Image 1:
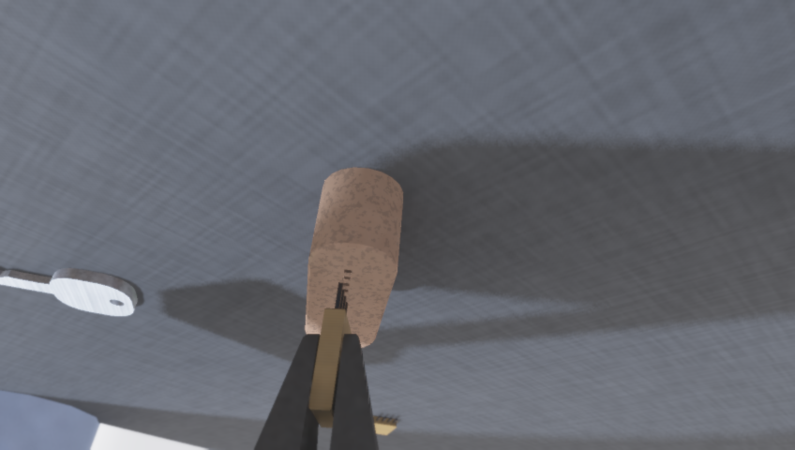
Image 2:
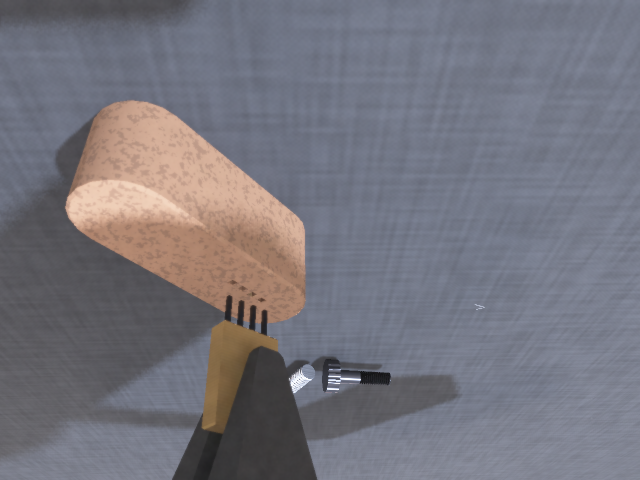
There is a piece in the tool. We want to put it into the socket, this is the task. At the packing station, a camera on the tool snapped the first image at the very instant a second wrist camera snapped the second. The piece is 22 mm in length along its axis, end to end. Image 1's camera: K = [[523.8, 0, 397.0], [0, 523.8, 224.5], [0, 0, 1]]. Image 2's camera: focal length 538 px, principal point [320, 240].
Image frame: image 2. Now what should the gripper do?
Roll the piece 11.5° clockwise, as seen from its rear end. Then guide it straight in.
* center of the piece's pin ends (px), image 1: [343, 293]
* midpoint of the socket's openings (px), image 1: [346, 281]
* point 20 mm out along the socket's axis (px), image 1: [331, 388]
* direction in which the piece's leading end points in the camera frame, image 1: [0.07, -0.82, 0.57]
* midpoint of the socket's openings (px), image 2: [247, 292]
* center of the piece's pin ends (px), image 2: [247, 303]
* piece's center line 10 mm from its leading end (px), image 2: [244, 356]
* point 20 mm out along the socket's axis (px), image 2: [240, 402]
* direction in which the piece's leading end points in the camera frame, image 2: [-0.03, -0.80, 0.60]
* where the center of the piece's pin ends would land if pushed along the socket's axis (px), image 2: [248, 291]
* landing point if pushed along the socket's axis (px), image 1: [345, 281]
